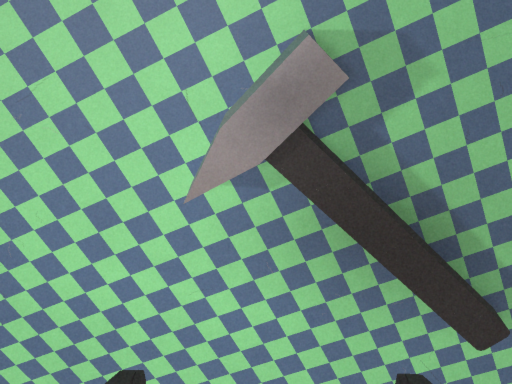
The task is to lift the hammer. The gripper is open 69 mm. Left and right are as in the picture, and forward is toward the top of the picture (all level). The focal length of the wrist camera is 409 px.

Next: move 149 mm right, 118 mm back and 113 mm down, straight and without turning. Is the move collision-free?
Yes

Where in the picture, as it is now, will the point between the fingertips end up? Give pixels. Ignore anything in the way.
[497, 360]

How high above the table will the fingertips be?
47 mm

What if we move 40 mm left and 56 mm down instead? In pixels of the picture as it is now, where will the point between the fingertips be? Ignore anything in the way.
[170, 255]
